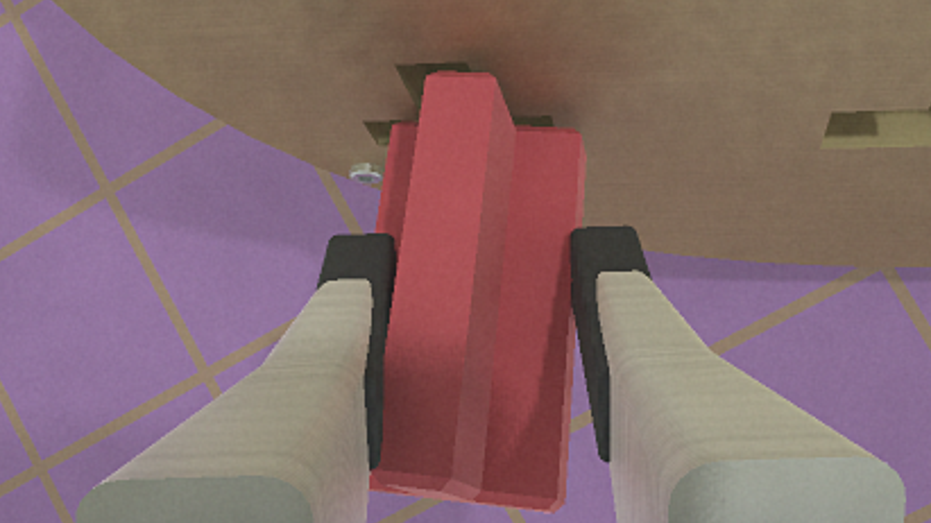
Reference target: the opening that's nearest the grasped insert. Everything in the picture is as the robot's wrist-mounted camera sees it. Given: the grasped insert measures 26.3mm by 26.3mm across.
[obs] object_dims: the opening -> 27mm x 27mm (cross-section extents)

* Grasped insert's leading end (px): (480, 108)
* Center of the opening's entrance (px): (449, 106)
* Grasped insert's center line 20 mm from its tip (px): (462, 260)
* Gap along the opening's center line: 1 mm
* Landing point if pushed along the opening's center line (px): (480, 99)
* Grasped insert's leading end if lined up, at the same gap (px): (449, 116)
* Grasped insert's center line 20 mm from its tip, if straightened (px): (474, 259)
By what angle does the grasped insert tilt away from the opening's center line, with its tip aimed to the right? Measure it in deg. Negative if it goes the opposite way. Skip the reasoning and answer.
4.2
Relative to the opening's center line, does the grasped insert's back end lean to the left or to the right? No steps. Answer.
Left
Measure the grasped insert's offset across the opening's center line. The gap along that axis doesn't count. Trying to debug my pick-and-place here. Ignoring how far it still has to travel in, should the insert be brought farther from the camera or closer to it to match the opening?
Farther
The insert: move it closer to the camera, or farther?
Farther
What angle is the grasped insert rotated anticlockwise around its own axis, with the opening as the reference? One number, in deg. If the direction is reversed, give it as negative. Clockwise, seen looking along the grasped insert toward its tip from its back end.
0.6
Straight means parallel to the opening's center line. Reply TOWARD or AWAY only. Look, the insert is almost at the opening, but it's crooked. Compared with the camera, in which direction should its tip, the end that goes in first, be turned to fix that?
AWAY
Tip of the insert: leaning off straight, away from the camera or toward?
Toward
